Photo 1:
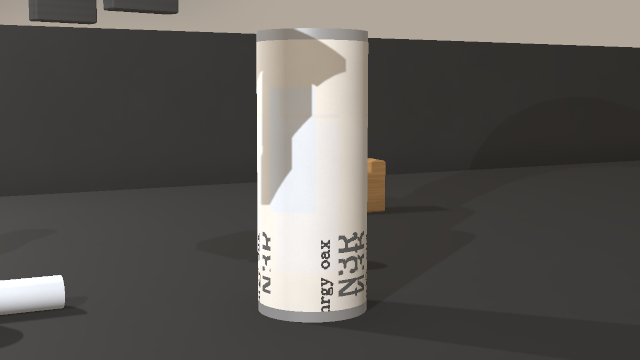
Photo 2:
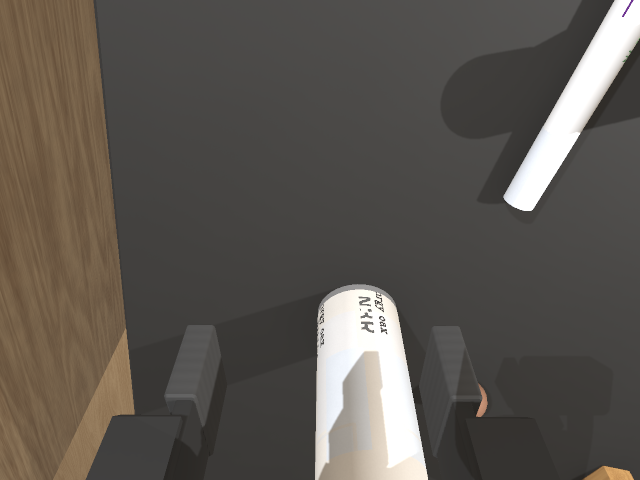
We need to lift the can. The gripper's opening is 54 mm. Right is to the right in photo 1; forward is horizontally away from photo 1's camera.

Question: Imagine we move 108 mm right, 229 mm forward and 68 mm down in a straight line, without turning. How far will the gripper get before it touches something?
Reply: About 97 mm
